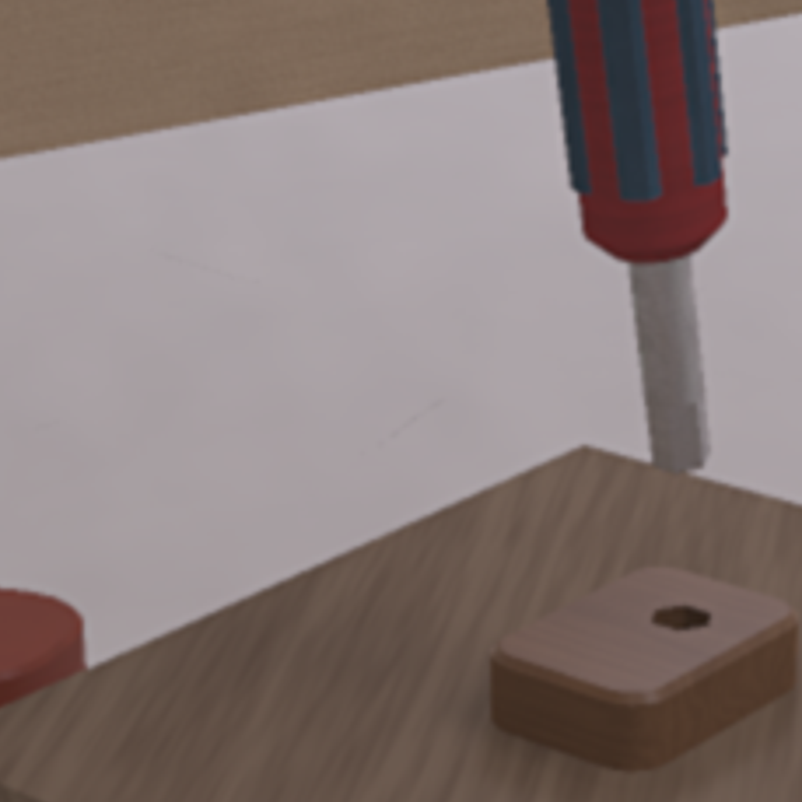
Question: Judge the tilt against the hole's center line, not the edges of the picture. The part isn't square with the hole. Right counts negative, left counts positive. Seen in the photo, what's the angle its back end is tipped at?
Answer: 7.2°

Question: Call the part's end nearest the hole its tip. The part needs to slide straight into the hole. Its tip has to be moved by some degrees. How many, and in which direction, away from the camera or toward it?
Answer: 4.7 degrees, toward the camera.

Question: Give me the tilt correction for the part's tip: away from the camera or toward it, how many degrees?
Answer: Toward the camera, 4.7°

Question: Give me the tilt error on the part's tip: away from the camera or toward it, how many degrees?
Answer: Away from the camera, 4.7°
